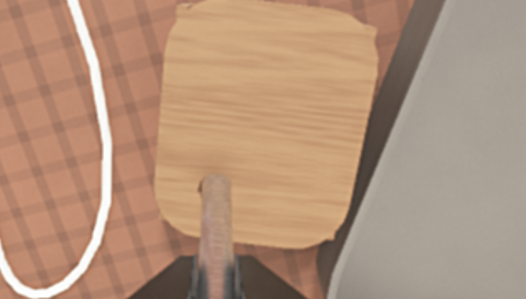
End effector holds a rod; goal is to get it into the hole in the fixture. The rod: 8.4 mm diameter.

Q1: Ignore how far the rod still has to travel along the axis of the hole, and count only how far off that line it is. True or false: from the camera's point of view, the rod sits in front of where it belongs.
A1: True

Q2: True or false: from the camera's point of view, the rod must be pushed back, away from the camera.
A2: True

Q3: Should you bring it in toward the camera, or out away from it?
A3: Out away from it

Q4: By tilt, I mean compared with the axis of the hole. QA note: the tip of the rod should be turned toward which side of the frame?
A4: Right

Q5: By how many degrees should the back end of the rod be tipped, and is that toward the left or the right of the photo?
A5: 2°, toward the left.

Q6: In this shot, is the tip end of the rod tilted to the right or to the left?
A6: It's tilted to the left.

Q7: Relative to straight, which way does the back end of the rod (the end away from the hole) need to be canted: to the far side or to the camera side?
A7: Camera side
